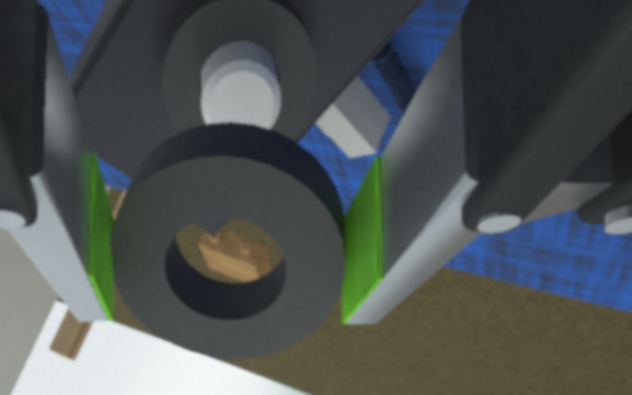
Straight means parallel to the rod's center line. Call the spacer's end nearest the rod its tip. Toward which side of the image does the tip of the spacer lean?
Right

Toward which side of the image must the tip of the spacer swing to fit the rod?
Left

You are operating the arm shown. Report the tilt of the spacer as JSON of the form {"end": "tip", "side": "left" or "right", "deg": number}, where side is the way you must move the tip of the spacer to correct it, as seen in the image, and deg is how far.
{"end": "tip", "side": "left", "deg": 8}

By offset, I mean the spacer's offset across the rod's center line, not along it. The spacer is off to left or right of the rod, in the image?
Left

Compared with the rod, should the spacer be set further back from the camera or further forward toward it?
Further back
